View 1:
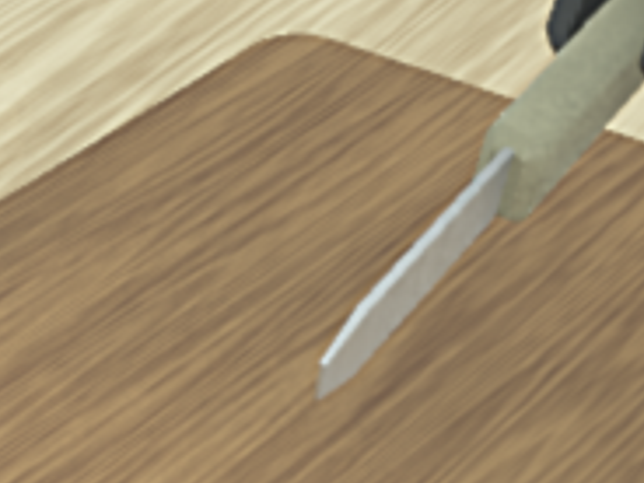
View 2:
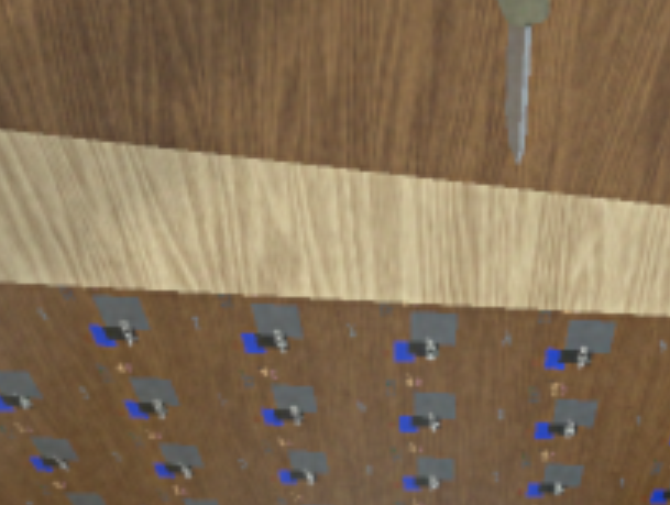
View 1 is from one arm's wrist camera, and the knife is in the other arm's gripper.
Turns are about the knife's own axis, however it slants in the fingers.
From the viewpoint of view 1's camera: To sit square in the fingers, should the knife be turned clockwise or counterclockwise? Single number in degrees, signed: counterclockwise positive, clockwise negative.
+17
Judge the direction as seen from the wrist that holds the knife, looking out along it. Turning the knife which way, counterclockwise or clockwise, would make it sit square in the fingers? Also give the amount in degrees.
Clockwise, 17°
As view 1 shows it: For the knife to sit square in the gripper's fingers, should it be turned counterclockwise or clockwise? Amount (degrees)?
Counterclockwise, 17°
